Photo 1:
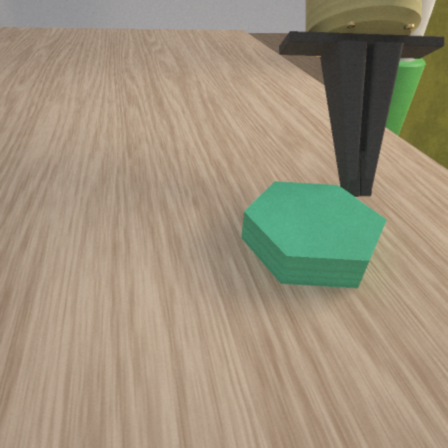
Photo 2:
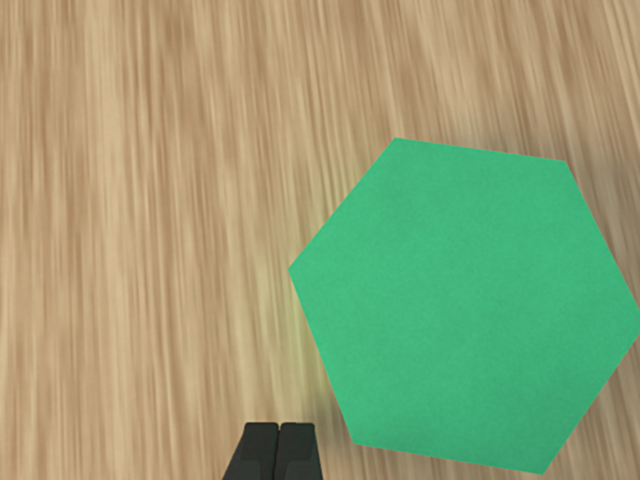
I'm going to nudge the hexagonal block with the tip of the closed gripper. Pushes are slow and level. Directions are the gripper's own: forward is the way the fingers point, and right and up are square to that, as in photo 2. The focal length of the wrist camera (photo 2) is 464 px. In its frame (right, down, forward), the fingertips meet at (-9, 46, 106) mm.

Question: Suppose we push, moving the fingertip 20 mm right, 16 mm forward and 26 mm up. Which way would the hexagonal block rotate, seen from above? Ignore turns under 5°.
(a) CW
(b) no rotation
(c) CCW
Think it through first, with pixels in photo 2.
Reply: The push goes from (280, 440) to (368, 307).
In photo 2, it goes mostly up.
The center of mass is at (452, 297).
The push's line passes left of the center of mass.
Pushing up, left of the center of mass, turns it clockwise.
Answer: a
